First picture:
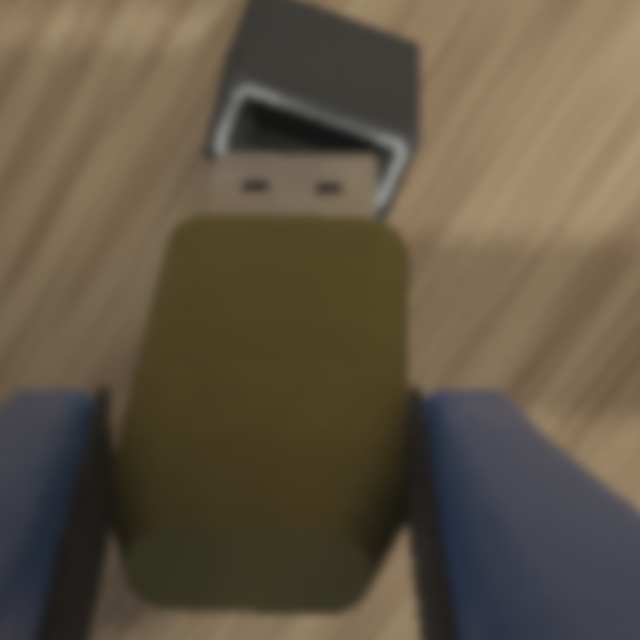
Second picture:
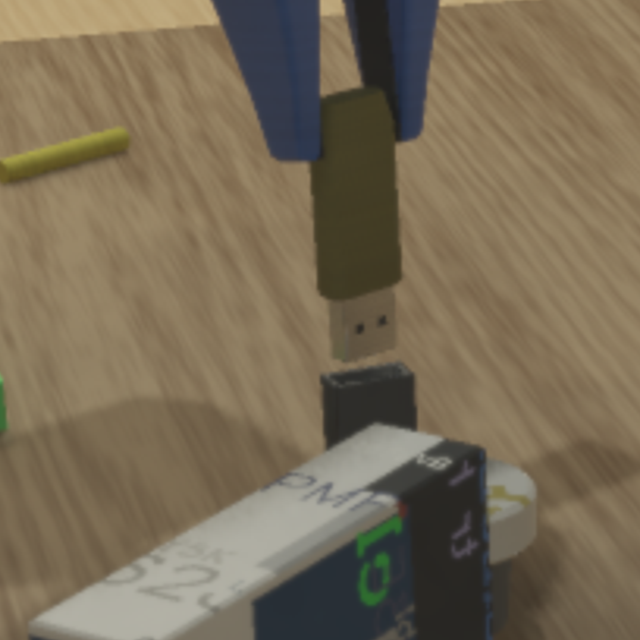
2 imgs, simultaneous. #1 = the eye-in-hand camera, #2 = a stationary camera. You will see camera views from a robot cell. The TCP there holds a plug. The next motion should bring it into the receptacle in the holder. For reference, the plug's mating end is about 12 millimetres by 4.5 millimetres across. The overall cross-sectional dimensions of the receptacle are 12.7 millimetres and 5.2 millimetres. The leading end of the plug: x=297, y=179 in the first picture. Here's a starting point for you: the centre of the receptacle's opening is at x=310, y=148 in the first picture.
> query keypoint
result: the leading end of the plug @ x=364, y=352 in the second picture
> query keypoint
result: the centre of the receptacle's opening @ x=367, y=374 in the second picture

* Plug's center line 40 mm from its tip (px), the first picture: x=256, y=497
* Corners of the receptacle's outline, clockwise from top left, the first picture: x=243, y=91, x=400, y=148, x=374, y=204, x=221, y=149
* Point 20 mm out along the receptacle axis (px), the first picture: x=293, y=281
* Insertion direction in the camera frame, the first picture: [0.06, -0.54, 0.84]
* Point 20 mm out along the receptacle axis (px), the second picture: x=361, y=267
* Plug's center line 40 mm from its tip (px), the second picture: x=351, y=133
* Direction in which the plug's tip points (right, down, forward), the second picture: [0.00, 0.90, 0.43]
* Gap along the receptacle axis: 4.4 mm
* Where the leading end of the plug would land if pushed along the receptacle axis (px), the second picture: x=365, y=376
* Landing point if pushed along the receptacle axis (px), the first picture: x=300, y=153

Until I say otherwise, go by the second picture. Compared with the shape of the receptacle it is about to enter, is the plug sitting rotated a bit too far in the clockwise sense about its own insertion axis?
No

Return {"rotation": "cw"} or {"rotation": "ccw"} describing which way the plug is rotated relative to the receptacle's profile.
{"rotation": "ccw"}

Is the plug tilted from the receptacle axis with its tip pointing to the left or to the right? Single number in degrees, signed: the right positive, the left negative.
0

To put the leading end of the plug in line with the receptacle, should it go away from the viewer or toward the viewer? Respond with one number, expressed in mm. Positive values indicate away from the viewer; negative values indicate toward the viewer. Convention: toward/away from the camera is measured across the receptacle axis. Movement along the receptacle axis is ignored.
0.8

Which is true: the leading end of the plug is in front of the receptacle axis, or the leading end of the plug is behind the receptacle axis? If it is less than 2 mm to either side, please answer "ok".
ok

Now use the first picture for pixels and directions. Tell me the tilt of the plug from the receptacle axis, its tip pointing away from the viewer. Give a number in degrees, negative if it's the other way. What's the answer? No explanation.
1
